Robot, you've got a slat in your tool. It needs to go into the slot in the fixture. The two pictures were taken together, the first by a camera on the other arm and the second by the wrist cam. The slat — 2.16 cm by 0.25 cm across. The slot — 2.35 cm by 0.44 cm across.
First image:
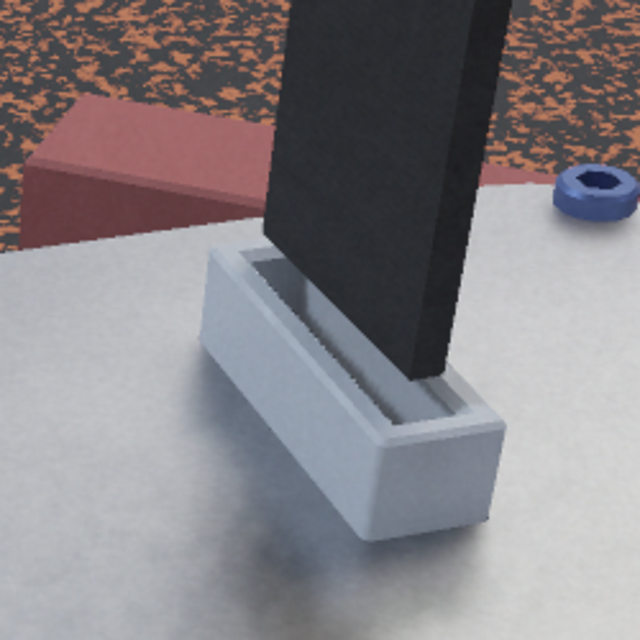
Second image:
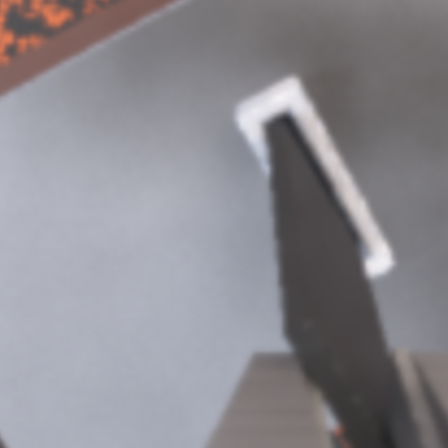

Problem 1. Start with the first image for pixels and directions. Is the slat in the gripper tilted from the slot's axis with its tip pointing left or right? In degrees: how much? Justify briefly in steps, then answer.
Tip at [348, 303]
10 mm back along its center line: [369, 166]
If it were straight, that would be at [369, 166]
The difference has a component of 0.0 px right
At about 15.65 px/mm, that's 0.0 / 15.65 = 0.0 mm
Its tail end leans asin(0.0 / 10) = 0° that way
Answer: 0°
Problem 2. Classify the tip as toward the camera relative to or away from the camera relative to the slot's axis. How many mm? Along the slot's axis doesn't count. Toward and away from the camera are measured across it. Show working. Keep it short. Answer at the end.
The first image: tip at [348, 303], slot at [350, 327]
The second image: tip at [314, 191], slot at [316, 193]
Let g be the gap along the axis, d the offset away from the first image's camera, and s the offset to the right in the first image
s ≈ -0.4 mm
In the first image it looks 1.6 mm out along the axis: 0.88 g + 0.48 d = 1.6
In the second image it looks -0.3 mm out along the axis: 0.28 g - 0.94 d + 0.21 s = -0.3
Solving: g = 1.5 mm, d = 0.7 mm
Answer: Away, 0.7 mm
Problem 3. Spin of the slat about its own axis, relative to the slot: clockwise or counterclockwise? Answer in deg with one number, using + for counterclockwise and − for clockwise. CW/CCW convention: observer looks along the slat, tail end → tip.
+2
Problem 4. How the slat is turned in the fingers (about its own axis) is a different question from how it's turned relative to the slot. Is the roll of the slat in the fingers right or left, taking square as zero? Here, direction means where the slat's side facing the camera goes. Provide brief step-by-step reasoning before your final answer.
Across its tip, its midline runs from [331, 305] to [365, 300]
Square in the fingers, that would run from [329, 301] to [367, 305]
So it's rolled about 31° right
Answer: Right
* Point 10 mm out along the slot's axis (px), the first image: [371, 192]
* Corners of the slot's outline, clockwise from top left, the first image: [250, 254], [307, 245], [461, 409], [398, 419]
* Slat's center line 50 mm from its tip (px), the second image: [341, 329]
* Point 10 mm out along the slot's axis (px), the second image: [320, 215]
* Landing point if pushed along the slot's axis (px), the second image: [313, 188]
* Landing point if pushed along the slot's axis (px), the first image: [345, 322]
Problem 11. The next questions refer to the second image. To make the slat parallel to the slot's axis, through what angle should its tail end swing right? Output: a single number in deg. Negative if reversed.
0
